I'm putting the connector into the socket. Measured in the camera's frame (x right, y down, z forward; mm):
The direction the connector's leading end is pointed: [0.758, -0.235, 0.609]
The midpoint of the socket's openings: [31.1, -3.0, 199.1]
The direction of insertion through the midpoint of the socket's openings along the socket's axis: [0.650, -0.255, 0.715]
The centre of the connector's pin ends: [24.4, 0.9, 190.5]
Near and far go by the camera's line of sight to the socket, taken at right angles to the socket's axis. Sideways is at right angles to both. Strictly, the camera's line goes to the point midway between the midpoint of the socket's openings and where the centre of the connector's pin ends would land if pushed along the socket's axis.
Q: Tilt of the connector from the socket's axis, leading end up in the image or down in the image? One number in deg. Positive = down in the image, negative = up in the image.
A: 4
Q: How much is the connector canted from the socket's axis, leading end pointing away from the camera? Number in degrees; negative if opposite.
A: -8
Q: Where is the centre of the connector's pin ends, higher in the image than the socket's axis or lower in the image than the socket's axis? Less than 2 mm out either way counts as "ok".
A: ok
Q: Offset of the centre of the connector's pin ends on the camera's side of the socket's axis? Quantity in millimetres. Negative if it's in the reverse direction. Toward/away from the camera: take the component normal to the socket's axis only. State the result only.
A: 0.4
